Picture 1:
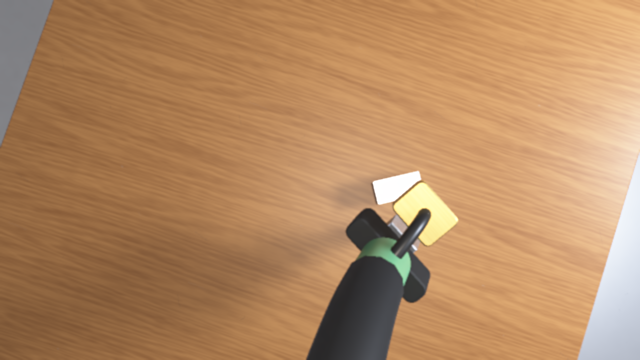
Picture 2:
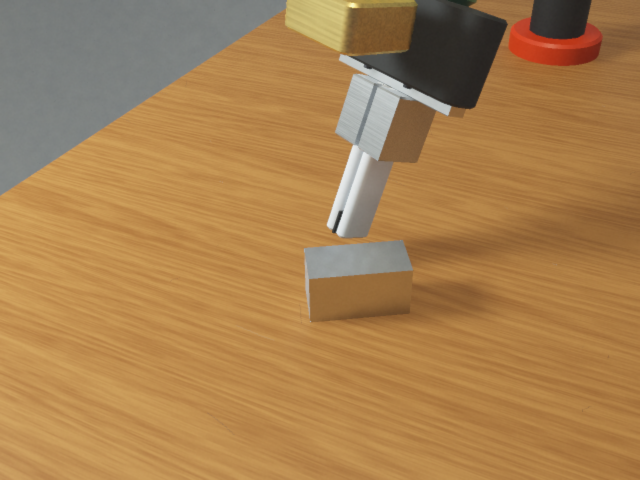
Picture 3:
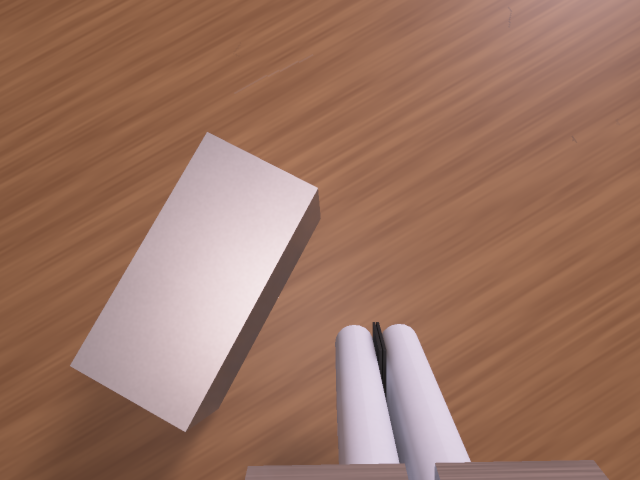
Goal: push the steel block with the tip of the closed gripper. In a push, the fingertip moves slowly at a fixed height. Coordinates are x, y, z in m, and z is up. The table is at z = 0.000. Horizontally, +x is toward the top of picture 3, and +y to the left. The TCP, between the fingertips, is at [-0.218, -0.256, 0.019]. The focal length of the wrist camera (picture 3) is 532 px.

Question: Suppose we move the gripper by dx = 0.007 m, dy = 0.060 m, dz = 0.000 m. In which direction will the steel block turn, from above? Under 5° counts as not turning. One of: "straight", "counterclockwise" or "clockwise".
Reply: clockwise

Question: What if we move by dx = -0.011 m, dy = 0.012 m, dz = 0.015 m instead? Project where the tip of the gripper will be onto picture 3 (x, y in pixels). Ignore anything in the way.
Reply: [320, 431]
